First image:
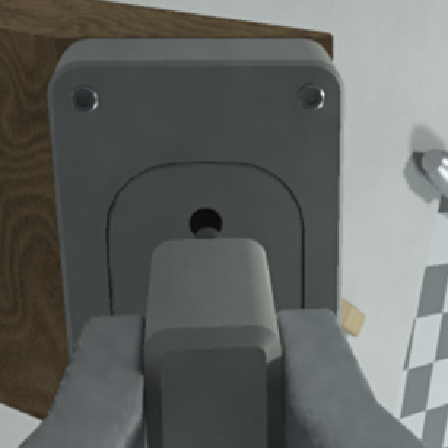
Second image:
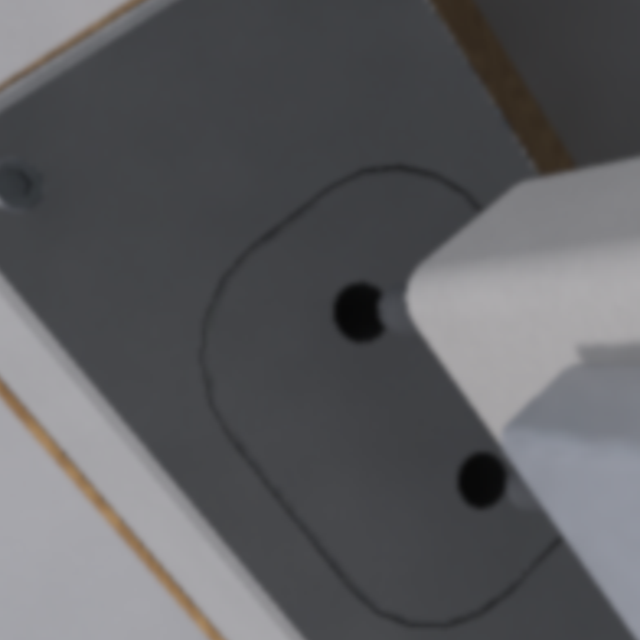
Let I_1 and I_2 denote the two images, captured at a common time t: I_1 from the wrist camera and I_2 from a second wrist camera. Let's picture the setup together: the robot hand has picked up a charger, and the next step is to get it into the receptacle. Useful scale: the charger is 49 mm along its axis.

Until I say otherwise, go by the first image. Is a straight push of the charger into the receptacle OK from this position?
Yes. It's lined up and straight, so slide it straight in.
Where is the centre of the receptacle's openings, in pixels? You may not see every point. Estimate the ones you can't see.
(207, 279)
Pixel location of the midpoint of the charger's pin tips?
(209, 297)
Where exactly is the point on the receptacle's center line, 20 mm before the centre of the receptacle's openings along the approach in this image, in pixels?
(209, 329)
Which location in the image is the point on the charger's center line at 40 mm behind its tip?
(214, 419)
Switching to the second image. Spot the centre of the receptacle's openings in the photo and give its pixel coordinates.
(423, 398)
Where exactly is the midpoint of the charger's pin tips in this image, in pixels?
(464, 399)
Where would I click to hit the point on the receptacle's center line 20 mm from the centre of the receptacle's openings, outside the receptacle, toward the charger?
(549, 399)
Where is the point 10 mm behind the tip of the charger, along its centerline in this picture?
(529, 399)
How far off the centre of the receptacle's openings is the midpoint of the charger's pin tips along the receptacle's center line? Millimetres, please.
7.5 mm
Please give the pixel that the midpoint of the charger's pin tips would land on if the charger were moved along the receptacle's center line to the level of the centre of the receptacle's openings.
(421, 399)
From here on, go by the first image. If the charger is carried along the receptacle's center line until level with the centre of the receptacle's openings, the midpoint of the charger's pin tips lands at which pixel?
(208, 279)
